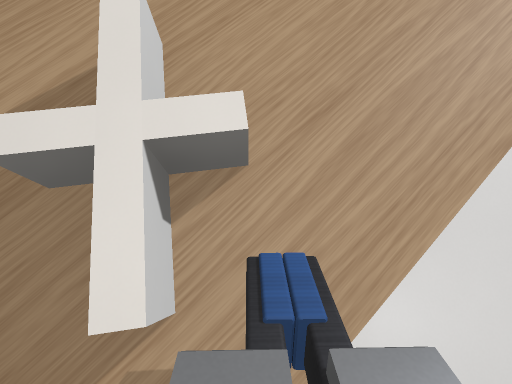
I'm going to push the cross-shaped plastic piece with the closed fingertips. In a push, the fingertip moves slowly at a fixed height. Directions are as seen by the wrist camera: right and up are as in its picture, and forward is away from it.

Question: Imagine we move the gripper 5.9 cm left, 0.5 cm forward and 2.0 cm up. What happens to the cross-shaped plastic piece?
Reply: It slides, and turns clockwise by about 30° (seen from above).

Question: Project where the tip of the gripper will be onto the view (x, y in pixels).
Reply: (94, 207)

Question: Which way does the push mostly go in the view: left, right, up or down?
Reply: left

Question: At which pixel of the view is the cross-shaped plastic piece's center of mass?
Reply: (136, 144)

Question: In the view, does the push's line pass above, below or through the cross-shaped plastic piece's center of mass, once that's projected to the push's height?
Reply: Below it
